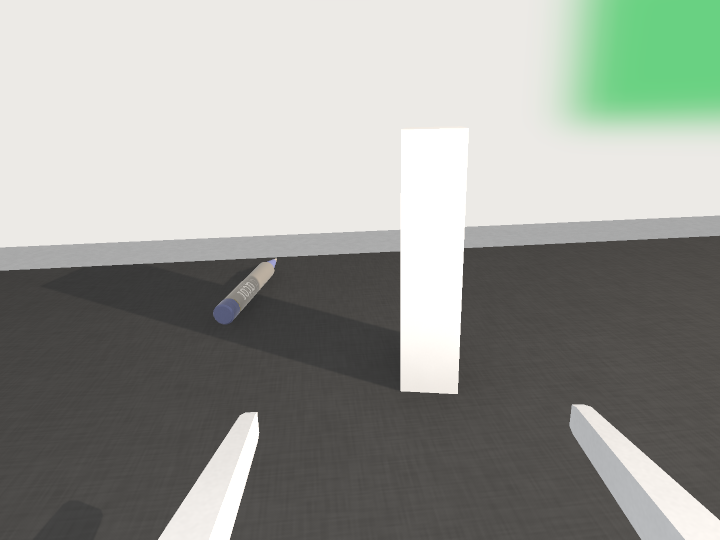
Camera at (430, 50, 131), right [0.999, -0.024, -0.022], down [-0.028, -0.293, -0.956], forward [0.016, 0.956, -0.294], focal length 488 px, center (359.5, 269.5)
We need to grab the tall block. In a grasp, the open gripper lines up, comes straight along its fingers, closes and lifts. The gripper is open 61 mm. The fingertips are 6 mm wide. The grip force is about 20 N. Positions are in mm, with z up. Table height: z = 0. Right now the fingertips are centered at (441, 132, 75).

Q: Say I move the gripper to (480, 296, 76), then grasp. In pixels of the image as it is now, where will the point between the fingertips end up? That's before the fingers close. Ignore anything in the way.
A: (448, 229)

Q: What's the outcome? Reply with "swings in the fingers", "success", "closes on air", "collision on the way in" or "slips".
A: success

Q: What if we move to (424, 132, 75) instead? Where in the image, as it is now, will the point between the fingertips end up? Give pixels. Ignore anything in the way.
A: (327, 421)

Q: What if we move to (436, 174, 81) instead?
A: (378, 312)
